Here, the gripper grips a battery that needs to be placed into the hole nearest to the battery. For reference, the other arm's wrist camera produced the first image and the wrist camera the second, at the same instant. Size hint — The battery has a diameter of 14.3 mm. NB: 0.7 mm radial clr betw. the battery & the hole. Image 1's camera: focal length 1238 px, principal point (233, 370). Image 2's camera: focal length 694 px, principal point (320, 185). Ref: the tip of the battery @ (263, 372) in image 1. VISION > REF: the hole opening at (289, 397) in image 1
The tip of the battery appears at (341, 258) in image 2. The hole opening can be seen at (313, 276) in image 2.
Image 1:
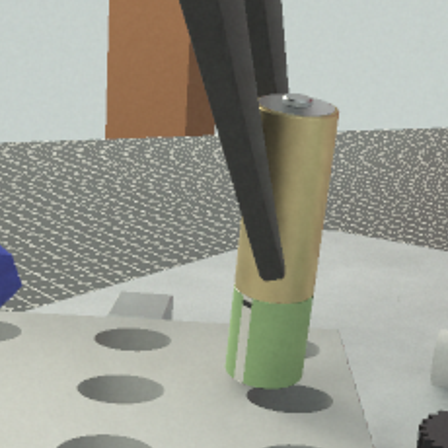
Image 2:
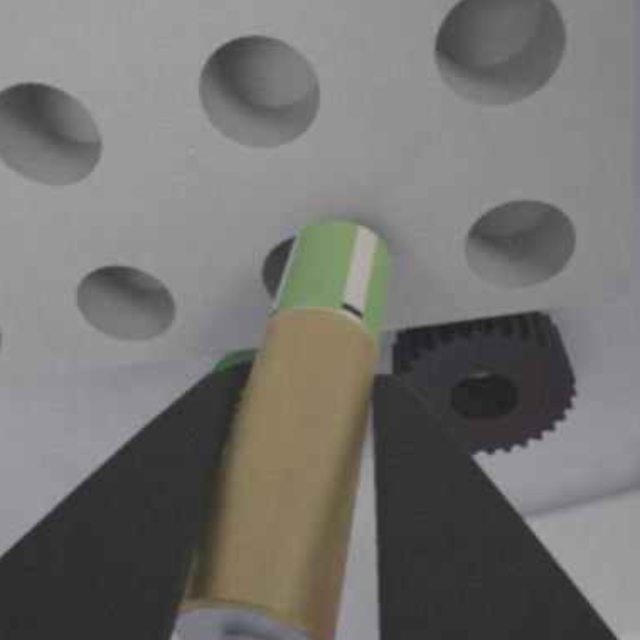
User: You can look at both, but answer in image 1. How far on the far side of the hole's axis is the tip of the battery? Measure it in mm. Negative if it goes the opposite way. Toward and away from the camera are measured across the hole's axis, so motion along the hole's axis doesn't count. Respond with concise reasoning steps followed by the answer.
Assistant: Image 1: tip at (263, 372), hole at (289, 397)
Image 2: tip at (341, 258), hole at (313, 276)
Let g be the gap along the axis, d the offset away from image 1's camera, and s the offset to the right in image 1
s ≈ -5.1 mm
In image 1 it looks 4.4 mm out along the axis: 0.94 g + 0.33 d = 4.4
In image 2 it looks 3.7 mm across the axis (right is positive): 0.97 d + 0.24 s = 3.7
Solving: g = 2.9 mm, d = 5.1 mm
=> +5.1
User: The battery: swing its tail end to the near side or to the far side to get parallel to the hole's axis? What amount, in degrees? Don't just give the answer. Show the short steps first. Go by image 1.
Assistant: If it were straight, the battery would be seen about 72° from end-on
It's seen about 63° from end-on
Its tail end leans 72 - 63 = 9° to the near side, so its tip points to the far side
=> 9° to the far side
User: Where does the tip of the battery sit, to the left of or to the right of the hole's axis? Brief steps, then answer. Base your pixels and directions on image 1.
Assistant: Tip at (263, 372), hole at (289, 397)
Gap along the axis ≈ 2.9 mm
Pushed straight in, it lands at (262, 386)
Its miss has a component of 27.9 px left
Scale that way ≈ 5.48 px/mm
Offset = 27.9 / 5.48 = 5.1 mm
=> Left
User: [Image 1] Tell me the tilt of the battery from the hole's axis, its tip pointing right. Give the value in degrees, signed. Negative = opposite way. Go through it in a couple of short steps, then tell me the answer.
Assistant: Tip at (263, 372)
50 mm back along its center line: (297, 104)
If it were straight, that would be at (283, 95)
The difference has a component of 14.7 px right
At about 5.94 px/mm, that's 14.7 / 5.94 = 2.5 mm
Its tail end leans asin(2.5 / 50) = 3° that way, so its tip points left
=> -3
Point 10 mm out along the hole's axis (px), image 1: (293, 345)
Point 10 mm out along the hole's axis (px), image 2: (309, 322)
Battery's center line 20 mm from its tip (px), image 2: (315, 368)
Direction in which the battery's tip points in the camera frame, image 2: [0.18, -0.57, 0.80]
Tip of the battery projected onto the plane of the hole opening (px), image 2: (342, 246)
